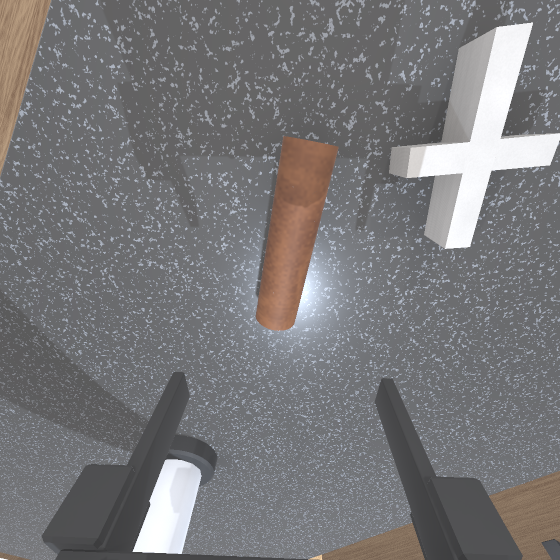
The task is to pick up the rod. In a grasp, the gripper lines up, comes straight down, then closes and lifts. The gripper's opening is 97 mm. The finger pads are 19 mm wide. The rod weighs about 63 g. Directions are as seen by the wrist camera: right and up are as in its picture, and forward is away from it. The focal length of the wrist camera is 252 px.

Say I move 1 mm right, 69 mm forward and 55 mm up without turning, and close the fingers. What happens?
It's held firmly, and lifts cleanly.

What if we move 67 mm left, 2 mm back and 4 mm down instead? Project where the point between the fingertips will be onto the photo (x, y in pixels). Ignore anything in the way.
(148, 396)

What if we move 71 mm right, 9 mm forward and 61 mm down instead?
(411, 491)
